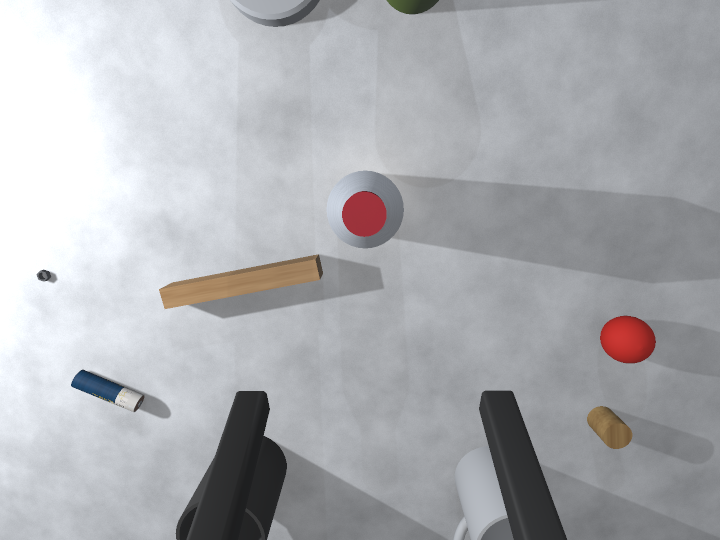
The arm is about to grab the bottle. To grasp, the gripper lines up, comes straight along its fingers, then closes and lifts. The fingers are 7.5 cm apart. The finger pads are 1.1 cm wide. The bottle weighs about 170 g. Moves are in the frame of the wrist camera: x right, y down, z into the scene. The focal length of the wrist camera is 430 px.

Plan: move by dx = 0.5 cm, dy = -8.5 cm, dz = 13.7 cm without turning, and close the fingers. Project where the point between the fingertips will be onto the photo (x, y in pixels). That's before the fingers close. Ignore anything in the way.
(374, 212)

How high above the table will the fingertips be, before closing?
10.4 cm

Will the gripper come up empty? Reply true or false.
false
